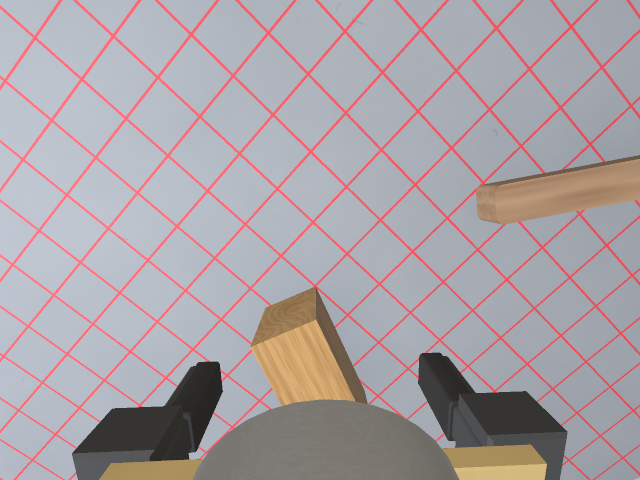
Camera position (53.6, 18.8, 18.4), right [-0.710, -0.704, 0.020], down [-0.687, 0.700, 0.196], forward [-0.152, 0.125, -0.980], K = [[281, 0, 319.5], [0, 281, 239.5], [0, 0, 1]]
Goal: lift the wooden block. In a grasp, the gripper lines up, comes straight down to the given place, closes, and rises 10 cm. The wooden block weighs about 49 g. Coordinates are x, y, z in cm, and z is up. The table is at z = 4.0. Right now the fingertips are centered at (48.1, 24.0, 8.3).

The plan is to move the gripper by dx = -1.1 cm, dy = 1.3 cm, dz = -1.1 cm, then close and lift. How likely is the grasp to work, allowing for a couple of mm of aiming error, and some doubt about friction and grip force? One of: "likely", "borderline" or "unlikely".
likely

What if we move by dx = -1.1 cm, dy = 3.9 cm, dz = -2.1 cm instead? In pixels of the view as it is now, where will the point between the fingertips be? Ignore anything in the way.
(281, 408)
